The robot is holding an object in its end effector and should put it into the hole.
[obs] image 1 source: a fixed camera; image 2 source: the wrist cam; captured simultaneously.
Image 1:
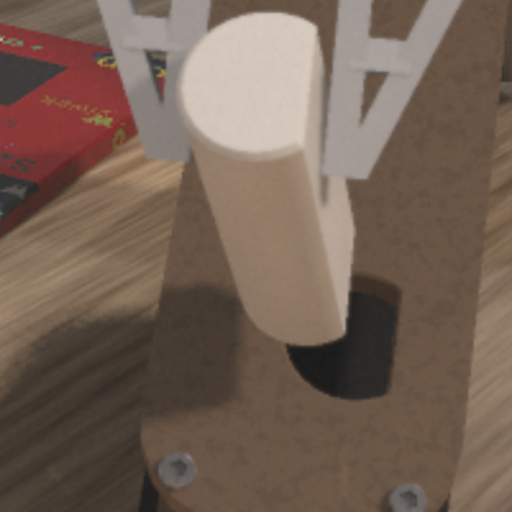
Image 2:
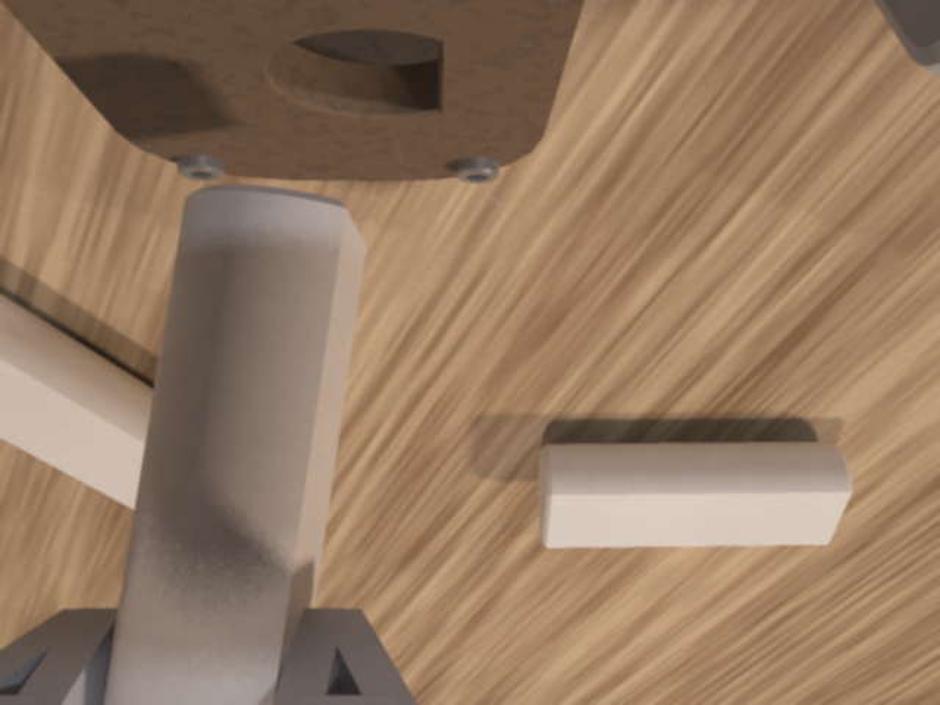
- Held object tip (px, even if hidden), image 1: (309, 282)
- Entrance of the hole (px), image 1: (354, 335)
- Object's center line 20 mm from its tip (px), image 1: (289, 200)
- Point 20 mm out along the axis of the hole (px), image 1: (363, 256)
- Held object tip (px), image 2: (297, 213)
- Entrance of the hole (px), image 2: (376, 79)
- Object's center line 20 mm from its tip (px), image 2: (255, 487)
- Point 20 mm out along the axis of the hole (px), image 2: (373, 342)
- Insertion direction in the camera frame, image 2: [0.00, -0.99, 0.14]
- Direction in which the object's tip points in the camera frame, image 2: [0.13, -0.99, 0.10]
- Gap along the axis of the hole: 11 mm
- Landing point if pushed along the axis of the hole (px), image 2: (300, 74)
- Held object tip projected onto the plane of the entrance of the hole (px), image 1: (307, 323)
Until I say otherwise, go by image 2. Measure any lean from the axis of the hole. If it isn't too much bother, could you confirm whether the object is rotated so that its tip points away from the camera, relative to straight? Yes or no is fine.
No
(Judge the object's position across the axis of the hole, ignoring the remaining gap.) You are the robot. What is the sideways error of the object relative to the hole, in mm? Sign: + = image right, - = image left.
-6 mm
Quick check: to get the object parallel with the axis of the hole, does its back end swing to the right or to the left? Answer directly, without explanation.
Right
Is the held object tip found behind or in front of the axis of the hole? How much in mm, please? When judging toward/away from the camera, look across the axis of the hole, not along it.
0 mm
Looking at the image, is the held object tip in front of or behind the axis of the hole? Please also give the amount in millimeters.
0 mm
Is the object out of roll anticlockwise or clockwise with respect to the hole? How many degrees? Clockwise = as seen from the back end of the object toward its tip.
2° anticlockwise
